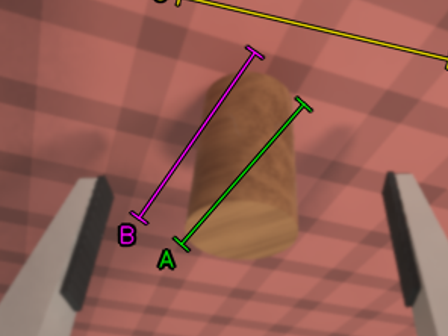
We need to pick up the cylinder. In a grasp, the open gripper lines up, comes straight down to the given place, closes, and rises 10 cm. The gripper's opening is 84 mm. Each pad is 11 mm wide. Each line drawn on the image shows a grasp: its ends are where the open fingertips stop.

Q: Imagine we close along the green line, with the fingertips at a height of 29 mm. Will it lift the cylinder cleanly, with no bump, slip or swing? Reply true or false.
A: true
